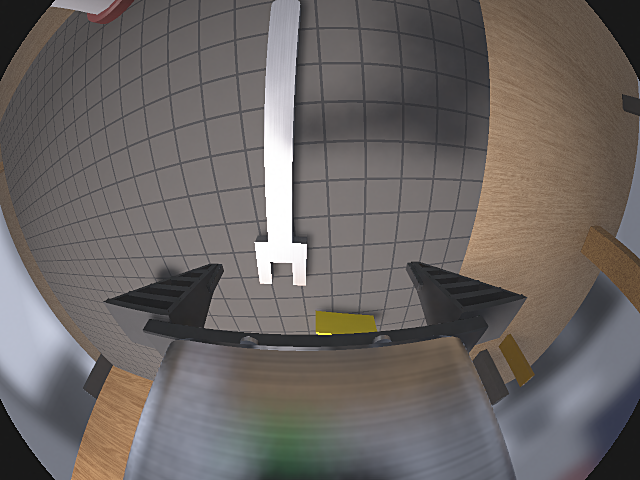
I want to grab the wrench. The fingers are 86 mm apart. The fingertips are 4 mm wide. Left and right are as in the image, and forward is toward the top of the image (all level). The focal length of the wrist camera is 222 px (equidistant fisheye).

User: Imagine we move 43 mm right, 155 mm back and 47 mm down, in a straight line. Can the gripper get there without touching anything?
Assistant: Yes
